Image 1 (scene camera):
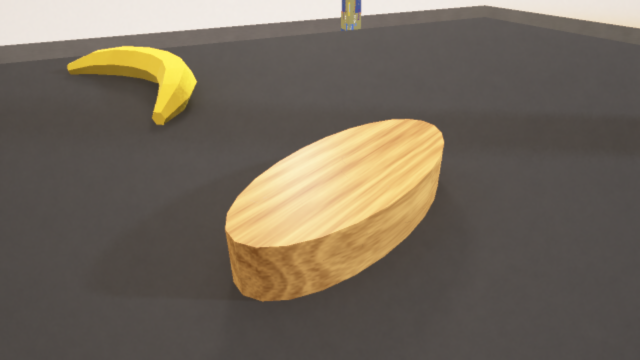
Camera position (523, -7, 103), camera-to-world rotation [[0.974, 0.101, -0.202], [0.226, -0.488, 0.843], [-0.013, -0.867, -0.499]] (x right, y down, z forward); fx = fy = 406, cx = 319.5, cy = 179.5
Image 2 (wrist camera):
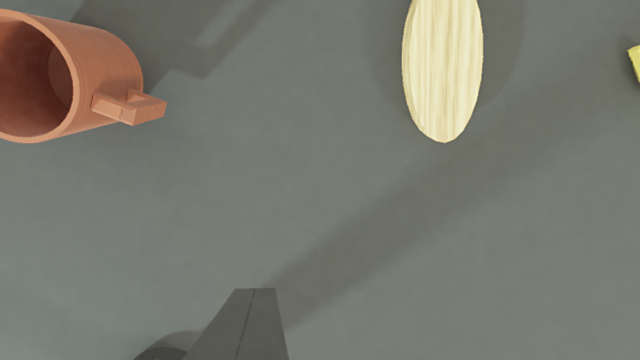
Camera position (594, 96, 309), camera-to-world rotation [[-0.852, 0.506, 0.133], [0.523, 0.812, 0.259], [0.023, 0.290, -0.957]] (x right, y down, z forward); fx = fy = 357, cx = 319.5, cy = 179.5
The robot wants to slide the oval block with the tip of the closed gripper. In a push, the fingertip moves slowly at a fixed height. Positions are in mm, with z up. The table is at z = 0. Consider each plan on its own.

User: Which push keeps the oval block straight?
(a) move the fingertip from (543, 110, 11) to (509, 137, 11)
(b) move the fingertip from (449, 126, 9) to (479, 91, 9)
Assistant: (a)
